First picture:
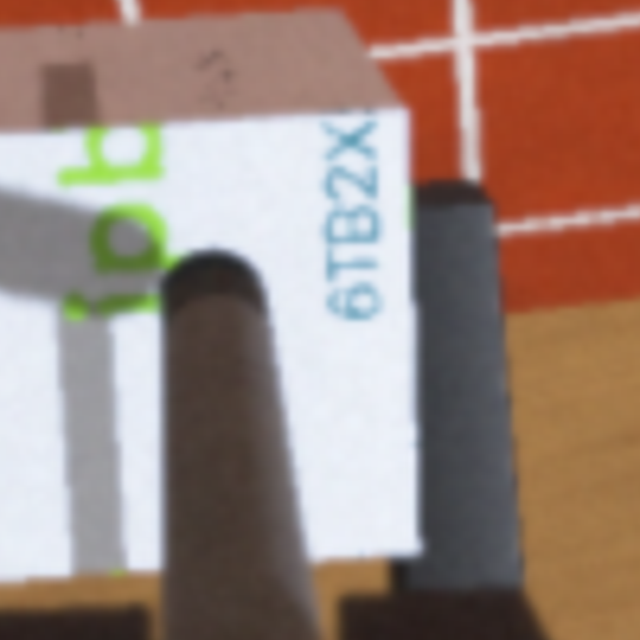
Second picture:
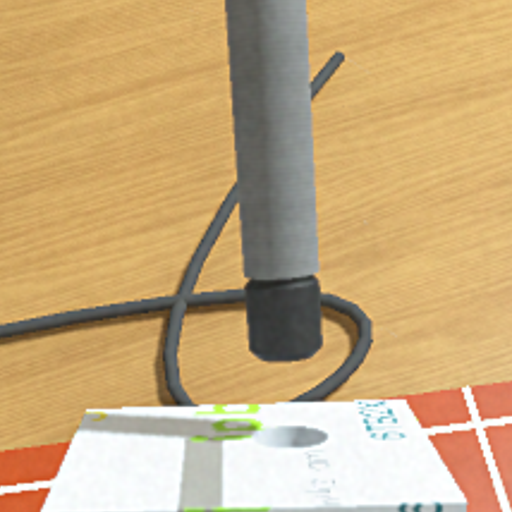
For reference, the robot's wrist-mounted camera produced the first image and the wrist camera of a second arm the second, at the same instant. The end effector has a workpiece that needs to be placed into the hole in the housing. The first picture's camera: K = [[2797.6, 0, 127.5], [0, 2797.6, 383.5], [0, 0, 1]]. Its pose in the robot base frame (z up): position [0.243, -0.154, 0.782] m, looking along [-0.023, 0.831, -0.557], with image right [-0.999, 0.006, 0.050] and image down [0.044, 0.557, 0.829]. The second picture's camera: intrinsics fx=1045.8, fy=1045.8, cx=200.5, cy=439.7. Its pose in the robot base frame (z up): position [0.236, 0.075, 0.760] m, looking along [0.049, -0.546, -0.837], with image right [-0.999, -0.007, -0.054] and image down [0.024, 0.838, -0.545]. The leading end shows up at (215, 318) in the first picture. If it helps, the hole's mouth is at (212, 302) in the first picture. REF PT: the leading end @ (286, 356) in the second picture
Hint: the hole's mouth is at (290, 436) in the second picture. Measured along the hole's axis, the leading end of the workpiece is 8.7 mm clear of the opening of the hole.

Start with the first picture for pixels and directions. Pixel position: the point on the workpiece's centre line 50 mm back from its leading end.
(234, 560)
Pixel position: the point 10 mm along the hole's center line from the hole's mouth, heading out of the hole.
(221, 341)
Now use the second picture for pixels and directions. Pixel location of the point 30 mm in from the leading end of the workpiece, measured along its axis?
(268, 60)
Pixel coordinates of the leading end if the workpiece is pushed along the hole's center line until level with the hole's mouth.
(287, 433)
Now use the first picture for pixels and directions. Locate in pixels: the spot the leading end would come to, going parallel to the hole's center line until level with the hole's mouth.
(207, 286)
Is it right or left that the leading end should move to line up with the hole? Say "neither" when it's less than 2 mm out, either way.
neither
